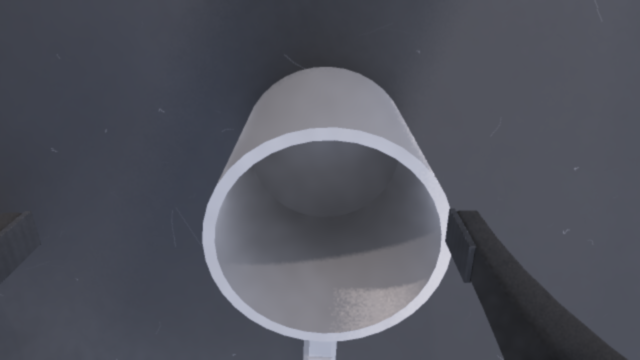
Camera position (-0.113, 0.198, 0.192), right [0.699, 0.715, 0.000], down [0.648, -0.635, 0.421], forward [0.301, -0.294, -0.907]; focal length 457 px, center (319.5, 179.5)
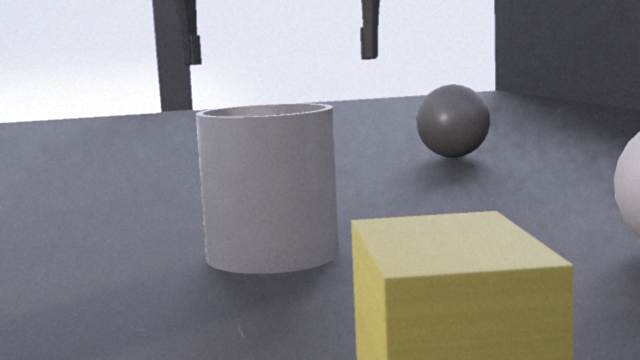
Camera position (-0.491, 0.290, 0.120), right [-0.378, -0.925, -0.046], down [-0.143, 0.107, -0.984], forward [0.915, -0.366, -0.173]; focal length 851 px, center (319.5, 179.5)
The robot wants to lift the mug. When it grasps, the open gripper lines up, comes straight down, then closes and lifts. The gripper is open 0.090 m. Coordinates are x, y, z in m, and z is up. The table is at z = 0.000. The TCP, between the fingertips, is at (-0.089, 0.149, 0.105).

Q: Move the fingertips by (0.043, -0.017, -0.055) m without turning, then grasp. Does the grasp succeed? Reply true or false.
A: true
